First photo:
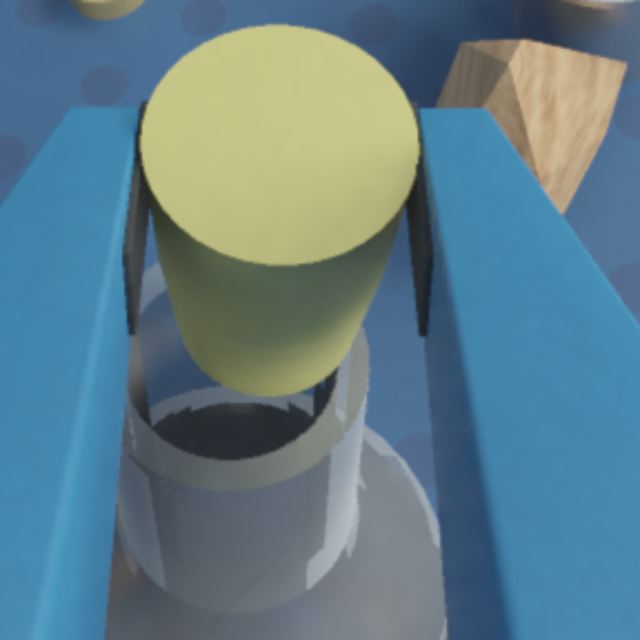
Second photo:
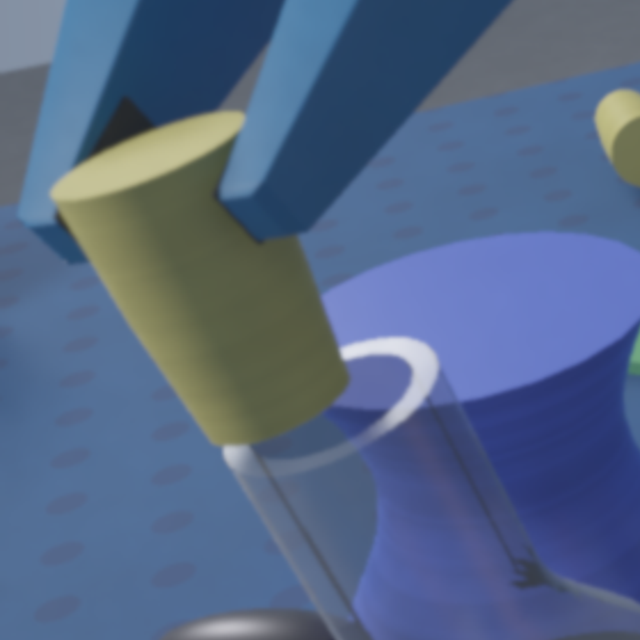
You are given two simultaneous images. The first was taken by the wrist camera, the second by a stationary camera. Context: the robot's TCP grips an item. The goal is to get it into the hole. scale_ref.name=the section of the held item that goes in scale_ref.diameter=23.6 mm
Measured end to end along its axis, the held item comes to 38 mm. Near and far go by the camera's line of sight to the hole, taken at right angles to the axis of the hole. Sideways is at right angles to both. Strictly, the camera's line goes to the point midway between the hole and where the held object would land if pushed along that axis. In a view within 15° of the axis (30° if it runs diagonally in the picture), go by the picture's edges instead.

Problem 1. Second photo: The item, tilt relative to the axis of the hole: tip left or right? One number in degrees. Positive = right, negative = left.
-2

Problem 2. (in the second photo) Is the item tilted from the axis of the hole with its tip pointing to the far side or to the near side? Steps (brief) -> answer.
Tip at x=280, y=405
30 mm back along its center line: x=178, y=210
If it were straight, that would be at x=172, y=219
The difference has a component of 6.9 px to the far side
At about 2.63 px/mm, that's 6.9 / 2.63 = 2.6 mm
Its back end leans asin(2.6 / 30) = 5° that way, so its tip points to the near side
=> Near side

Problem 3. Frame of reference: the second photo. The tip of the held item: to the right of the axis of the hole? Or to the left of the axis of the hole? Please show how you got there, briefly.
Tip at x=280, y=405, hole at x=331, y=404
Gap along the axis ≈ 3.5 mm
Pushed straight in, it lands at x=292, y=425
Its miss has a component of 44.8 px left
Scale that way ≈ 7.64 px/mm
Offset = 44.8 / 7.64 = 5.9 mm
=> Left

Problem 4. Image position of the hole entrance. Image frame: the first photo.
x=231, y=360

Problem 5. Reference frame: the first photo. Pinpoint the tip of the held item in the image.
x=267, y=311

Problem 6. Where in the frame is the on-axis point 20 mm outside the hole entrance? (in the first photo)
x=226, y=268

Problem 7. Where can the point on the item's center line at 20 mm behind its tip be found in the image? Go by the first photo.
x=273, y=230

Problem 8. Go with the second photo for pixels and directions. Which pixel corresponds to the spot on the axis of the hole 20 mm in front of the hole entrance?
x=264, y=285

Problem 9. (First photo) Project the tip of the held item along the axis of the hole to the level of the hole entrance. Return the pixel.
x=267, y=326
